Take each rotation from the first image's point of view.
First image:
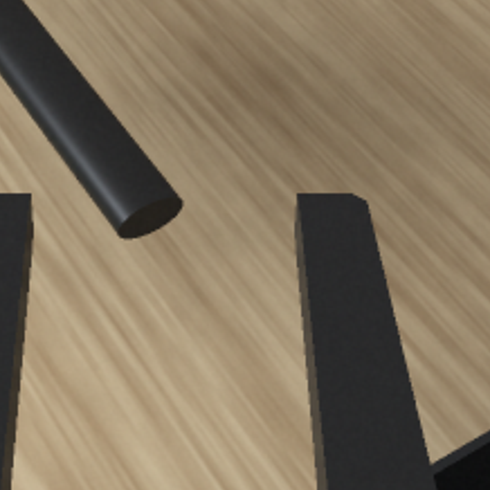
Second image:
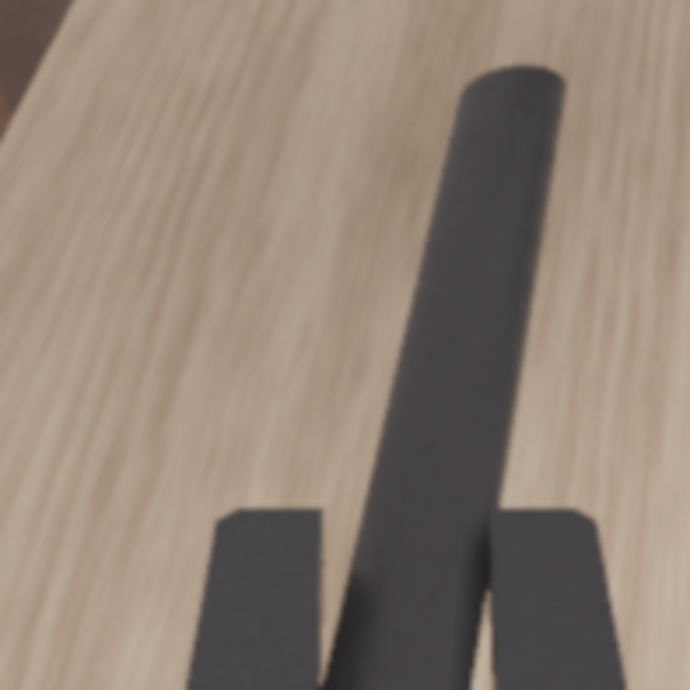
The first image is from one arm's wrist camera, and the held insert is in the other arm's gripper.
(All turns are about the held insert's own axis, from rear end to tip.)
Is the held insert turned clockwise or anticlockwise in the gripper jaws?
Clockwise
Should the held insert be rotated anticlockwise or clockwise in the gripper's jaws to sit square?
Anticlockwise
